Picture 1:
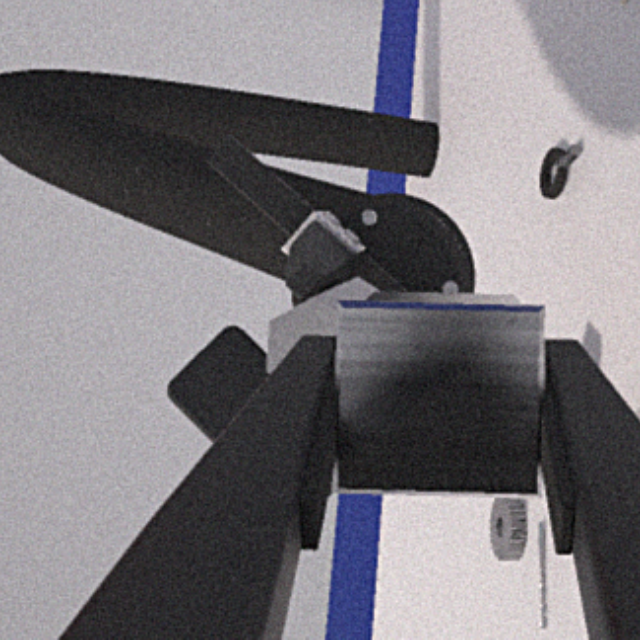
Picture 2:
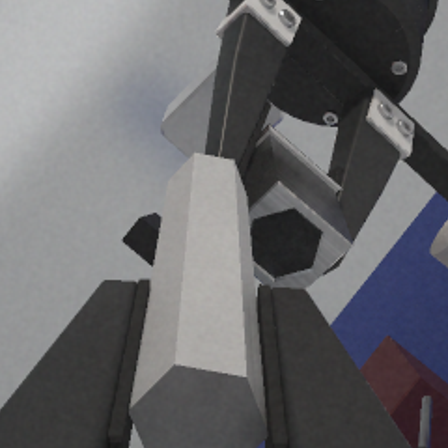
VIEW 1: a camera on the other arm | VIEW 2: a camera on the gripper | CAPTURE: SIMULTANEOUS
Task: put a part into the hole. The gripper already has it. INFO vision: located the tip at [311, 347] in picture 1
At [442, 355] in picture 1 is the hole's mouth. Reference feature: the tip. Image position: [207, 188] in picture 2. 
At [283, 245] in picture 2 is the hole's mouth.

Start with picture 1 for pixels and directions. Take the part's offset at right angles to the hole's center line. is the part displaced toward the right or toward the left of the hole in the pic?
toward the left
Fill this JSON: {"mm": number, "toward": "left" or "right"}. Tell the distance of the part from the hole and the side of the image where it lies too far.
{"mm": 21.5, "toward": "left"}
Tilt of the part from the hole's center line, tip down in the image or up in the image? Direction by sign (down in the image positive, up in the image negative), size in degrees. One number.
-1.4
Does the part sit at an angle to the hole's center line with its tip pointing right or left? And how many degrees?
Right, 1.0°
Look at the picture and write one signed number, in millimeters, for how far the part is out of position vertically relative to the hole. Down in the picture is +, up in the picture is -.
-0.7 mm
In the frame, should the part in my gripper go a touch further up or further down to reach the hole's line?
down
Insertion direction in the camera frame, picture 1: [-0.02, -0.07, -1.00]
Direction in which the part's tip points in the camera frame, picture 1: [0.00, -0.09, -1.00]
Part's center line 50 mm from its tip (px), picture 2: [202, 324]
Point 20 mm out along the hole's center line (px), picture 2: [292, 296]
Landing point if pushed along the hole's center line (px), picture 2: [207, 183]
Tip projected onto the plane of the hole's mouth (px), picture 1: [308, 350]
